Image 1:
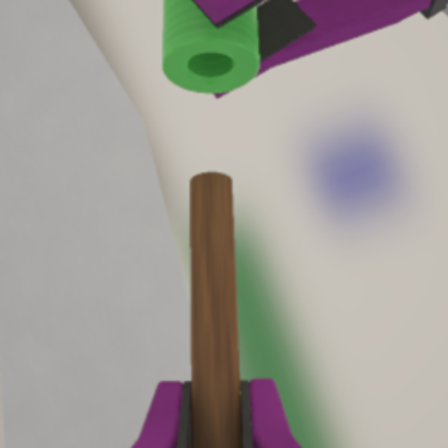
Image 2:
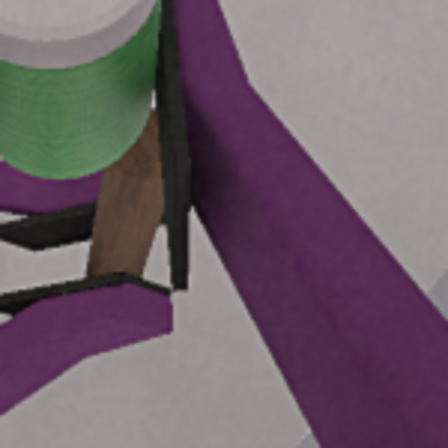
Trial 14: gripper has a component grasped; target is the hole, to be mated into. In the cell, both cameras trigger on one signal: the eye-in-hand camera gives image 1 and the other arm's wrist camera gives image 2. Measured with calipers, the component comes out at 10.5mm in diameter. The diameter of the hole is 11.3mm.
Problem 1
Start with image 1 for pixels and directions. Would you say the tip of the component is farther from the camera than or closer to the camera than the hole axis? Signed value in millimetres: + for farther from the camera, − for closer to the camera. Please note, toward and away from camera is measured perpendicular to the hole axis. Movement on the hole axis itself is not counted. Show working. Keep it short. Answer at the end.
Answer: Image 1: leading end at (211, 181), hole at (210, 68)
Image 2: leading end at (145, 143), hole at (61, 82)
Let g be the gap along the axis, d the offset away from image 1's camera, and s the offset to the right in image 1
s ≈ -0.4 mm
In image 1 it looks 27.1 mm out along the axis: 0.84 g + 0.55 d = 27.1
In image 2 it looks 11.3 mm across the axis (right is positive): 1.0 d - 0.08 s = 11.3
Solving: g = 24.9 mm, d = 11.3 mm
So: 11.3
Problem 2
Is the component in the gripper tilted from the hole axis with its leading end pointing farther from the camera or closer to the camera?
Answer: farther
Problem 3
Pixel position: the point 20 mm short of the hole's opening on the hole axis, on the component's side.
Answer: (211, 142)
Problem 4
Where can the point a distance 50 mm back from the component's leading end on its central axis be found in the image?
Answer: (215, 391)
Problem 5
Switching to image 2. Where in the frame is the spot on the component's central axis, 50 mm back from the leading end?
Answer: (121, 241)
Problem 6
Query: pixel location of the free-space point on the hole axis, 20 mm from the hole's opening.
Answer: (65, 135)
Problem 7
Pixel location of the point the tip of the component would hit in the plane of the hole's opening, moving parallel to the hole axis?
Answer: (150, 78)
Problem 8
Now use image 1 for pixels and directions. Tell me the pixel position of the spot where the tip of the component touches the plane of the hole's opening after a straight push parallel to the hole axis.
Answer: (209, 93)
